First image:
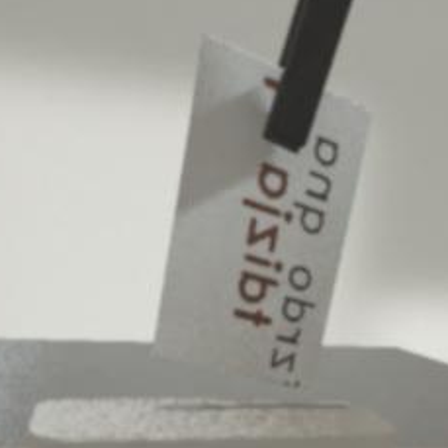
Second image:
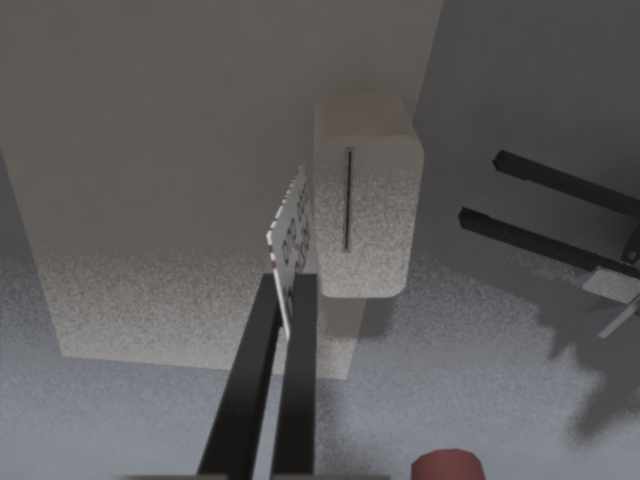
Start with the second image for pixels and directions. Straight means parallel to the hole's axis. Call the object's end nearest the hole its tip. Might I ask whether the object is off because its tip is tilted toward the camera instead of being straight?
No

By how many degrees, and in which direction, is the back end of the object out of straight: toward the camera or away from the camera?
12°, toward the camera

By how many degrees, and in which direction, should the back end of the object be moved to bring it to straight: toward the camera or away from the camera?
12°, away from the camera

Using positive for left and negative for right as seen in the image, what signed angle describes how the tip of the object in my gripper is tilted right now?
-4°

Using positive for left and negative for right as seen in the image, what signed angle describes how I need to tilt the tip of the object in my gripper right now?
4°

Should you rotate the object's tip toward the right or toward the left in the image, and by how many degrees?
Toward the left, 4°

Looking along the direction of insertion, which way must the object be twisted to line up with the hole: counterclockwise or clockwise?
clockwise

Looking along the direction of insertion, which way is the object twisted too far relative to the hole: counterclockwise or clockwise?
counterclockwise

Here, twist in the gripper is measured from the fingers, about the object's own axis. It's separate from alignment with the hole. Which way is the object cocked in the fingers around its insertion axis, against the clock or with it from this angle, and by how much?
Against the clock, 8°

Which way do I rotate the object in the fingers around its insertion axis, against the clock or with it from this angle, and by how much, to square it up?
With the clock, 8°

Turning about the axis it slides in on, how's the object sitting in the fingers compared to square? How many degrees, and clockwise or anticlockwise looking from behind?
8 degrees anticlockwise

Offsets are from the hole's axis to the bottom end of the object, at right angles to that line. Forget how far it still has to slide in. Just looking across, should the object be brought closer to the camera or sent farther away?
closer

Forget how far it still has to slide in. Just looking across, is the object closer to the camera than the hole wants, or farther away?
farther away

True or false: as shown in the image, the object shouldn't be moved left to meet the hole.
True
